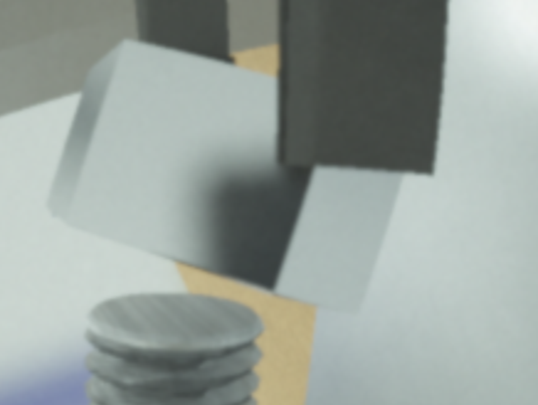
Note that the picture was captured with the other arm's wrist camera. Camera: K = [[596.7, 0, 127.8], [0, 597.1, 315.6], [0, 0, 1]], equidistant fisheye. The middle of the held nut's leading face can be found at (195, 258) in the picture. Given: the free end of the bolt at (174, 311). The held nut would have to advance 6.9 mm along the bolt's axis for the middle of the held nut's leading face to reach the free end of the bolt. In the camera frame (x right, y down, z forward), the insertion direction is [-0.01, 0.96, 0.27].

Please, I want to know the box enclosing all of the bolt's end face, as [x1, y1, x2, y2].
[91, 292, 257, 336]
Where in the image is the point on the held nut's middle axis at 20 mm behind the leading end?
(242, 113)
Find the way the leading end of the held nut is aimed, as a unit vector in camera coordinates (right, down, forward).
[-0.30, 0.94, 0.17]
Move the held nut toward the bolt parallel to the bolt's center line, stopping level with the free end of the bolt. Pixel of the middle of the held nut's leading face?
(193, 310)
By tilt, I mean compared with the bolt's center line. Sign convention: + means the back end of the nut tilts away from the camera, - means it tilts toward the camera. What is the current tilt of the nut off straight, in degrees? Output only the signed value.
+7
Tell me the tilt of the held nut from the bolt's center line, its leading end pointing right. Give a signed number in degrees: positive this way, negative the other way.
-16
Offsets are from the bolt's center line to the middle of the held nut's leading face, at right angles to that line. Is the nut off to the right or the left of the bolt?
It's off to the right.
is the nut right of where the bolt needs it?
yes
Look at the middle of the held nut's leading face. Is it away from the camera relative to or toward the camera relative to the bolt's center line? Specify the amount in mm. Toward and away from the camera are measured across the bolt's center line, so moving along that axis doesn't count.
away, 1.0 mm
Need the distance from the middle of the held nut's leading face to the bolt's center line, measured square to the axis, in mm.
2.7 mm
